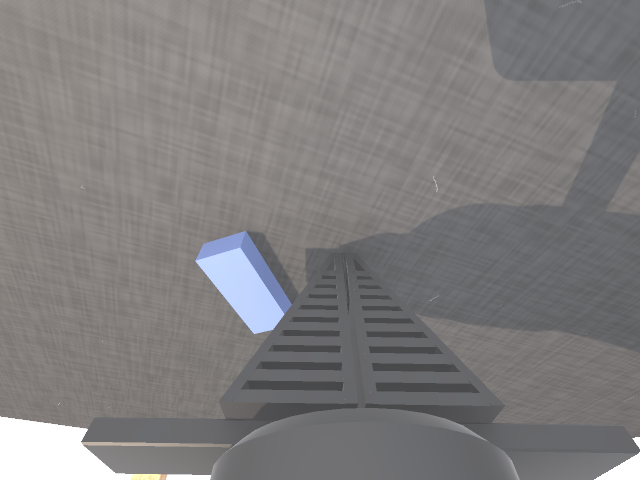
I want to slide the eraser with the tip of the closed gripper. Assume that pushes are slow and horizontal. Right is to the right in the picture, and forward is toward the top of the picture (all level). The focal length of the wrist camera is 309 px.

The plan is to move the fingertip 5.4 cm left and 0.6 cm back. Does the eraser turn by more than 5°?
Yes

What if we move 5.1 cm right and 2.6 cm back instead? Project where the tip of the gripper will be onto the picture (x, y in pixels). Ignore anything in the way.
(445, 304)
